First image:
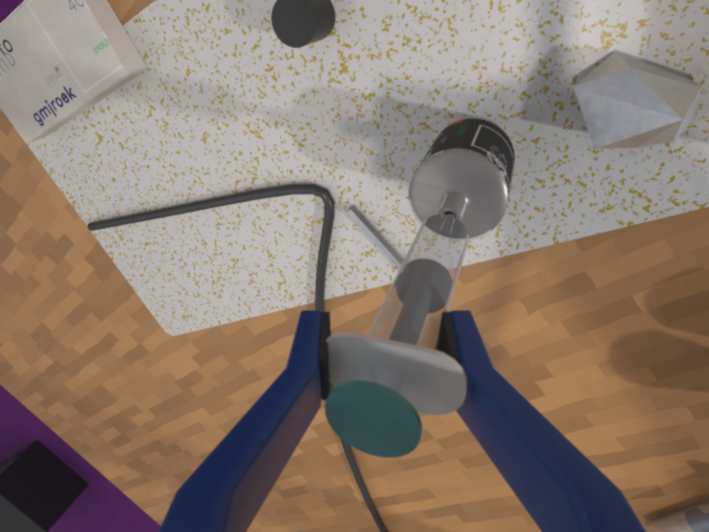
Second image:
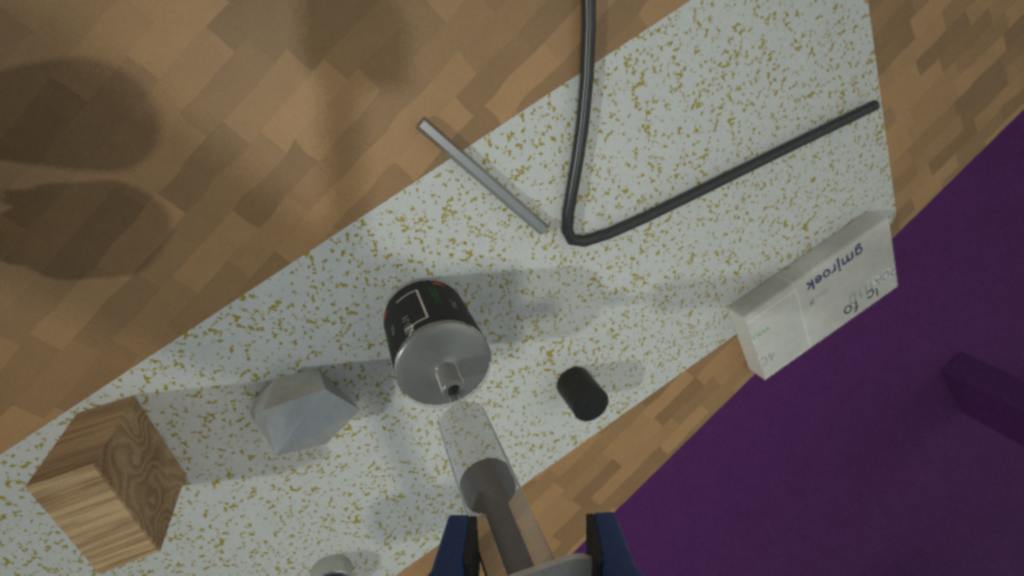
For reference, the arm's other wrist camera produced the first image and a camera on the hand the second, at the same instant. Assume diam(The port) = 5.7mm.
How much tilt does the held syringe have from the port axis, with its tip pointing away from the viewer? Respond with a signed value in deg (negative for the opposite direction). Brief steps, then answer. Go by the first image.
If it were straight, the held syringe would be seen about 27° from end-on
It's seen about 27° from end-on
Its back end leans 27 - 27 = 0°
Final answer: 0

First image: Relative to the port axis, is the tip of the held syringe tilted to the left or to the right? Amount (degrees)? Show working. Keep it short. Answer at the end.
Tip at x=450, y=217
50 mm back along its center line: x=424, y=286
If it were straight, that would be at x=424, y=286
The difference has a component of 0.0 px to the right
At about 3.23 px/mm, that's 0.0 / 3.23 = 0.0 mm
Its back end leans asin(0.0 / 50) = 0° that way
Final answer: 0°

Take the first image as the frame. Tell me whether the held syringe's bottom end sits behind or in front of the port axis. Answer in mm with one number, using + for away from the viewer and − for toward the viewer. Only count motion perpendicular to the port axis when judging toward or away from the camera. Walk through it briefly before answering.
The first image: tip at x=450, y=217, port at x=448, y=217
The second image: tip at x=453, y=397, port at x=454, y=391
Let g be the gap along the axis, d the offset away from the first image's camera, and s the offset to the right in the first image
s ≈ 0.7 mm
In the first image it looks -0.2 mm out along the axis: 0.46 g + 0.89 d = -0.2
In the second image it looks 2.3 mm out along the axis: 0.58 g - 0.73 d - 0.36 s = 2.3
Solving: g = 2.5 mm, d = -1.5 mm
Final answer: -1.5
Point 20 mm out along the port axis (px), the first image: x=439, y=240
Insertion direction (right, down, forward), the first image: [0.33, -0.51, 0.80]
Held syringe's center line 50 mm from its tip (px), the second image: x=488, y=486
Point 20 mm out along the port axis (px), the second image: x=466, y=420
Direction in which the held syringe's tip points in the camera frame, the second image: [-0.32, -0.38, 0.87]
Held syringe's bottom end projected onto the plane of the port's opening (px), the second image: x=452, y=394
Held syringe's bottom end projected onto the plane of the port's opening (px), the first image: x=451, y=214

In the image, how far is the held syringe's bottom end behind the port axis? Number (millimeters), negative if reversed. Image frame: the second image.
1.1

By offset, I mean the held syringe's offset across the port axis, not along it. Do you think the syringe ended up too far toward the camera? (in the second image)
No
